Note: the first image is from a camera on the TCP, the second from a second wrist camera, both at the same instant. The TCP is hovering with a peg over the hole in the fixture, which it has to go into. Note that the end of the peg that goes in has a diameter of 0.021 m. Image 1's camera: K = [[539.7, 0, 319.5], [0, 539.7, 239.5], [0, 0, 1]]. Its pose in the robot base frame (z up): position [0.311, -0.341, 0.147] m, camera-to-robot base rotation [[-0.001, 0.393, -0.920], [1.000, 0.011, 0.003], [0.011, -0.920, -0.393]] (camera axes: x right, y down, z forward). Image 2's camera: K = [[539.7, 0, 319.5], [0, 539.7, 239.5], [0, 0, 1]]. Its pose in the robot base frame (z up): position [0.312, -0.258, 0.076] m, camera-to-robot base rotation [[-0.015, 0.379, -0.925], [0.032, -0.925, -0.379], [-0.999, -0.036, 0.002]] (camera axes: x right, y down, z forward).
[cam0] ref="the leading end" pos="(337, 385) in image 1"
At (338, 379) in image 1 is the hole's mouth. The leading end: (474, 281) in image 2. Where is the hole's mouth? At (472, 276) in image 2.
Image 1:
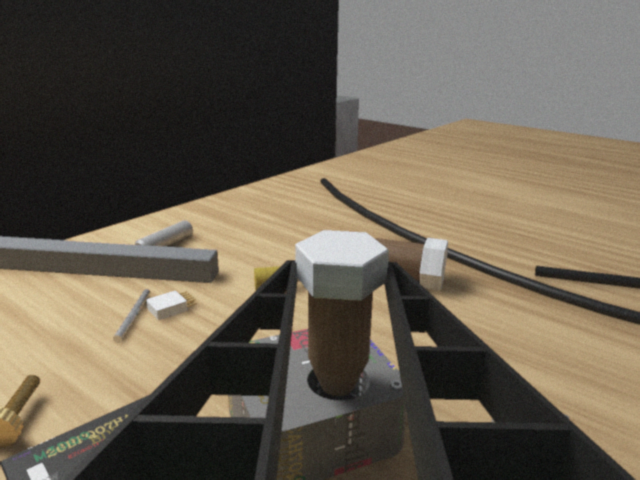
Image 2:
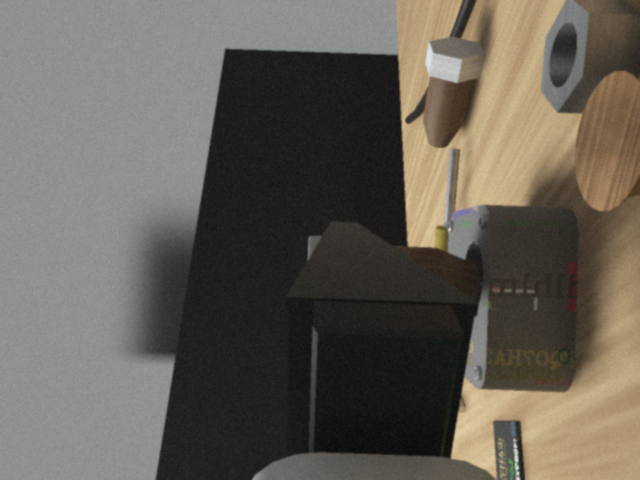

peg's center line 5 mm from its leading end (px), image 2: (458, 281)
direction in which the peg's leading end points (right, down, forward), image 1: [-0.01, 0.92, 0.39]
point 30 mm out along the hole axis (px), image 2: (380, 273)
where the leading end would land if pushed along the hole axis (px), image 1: (337, 385)
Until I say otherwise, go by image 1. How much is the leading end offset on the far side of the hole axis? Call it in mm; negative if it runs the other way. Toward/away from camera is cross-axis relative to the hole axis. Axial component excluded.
-3.2
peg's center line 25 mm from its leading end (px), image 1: (339, 323)
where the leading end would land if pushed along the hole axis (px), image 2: (475, 281)
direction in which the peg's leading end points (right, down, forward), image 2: [1.00, 0.04, 0.00]
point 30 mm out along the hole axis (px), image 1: (340, 306)
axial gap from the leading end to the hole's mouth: 0.2 mm
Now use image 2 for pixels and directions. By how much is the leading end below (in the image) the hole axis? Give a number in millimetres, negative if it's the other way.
+1.7
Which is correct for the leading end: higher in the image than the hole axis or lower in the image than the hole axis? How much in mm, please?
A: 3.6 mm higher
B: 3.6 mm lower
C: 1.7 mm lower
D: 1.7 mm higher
C
